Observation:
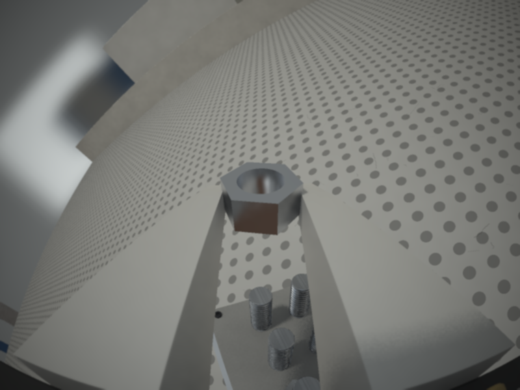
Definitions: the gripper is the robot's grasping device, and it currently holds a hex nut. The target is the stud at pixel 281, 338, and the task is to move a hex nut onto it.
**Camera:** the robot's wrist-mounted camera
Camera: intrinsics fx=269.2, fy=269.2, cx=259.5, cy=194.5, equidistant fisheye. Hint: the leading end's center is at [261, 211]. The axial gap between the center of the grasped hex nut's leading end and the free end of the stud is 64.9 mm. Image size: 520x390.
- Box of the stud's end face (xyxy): [268, 327, 294, 349]
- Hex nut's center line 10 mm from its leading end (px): [260, 180]
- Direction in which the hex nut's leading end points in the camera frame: [0.02, 0.82, 0.57]
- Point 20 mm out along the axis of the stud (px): [283, 315]
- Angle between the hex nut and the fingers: 86°
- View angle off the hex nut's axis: 52°
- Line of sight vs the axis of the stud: 27°
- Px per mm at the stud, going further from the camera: 2.0
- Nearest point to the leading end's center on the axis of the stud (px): [290, 223]
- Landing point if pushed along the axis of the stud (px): [263, 327]
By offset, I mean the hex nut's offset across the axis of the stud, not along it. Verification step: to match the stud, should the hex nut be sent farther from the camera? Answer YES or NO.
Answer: NO
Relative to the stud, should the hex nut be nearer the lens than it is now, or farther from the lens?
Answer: Nearer
